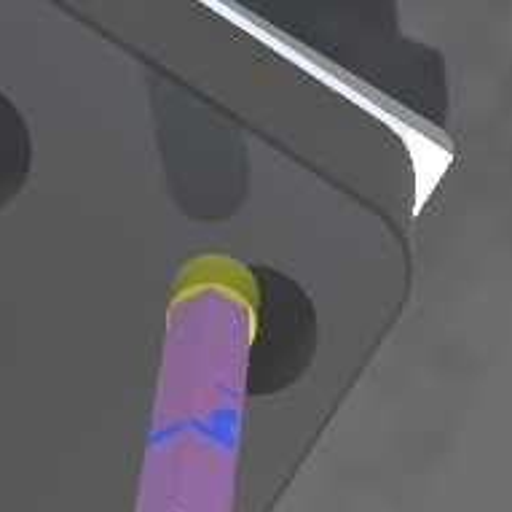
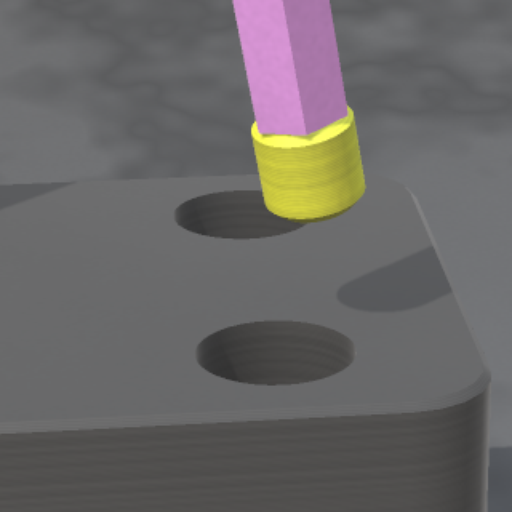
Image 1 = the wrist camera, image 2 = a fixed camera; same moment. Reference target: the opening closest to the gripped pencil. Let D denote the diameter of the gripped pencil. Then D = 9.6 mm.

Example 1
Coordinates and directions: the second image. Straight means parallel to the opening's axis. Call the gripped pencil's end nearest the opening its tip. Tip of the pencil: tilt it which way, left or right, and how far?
9° to the left
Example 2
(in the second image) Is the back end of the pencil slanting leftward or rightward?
It slants leftward.
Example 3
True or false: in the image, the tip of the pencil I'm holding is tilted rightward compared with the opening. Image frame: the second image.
True
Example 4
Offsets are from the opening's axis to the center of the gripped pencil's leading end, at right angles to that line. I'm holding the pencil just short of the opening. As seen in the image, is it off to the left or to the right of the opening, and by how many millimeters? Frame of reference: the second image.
To the right, 4.0 mm
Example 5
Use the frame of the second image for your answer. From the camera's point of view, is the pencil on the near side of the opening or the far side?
The far side.
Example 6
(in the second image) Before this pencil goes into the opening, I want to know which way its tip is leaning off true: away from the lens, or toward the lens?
Away from the lens
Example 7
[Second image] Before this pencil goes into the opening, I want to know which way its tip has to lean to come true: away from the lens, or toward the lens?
Toward the lens
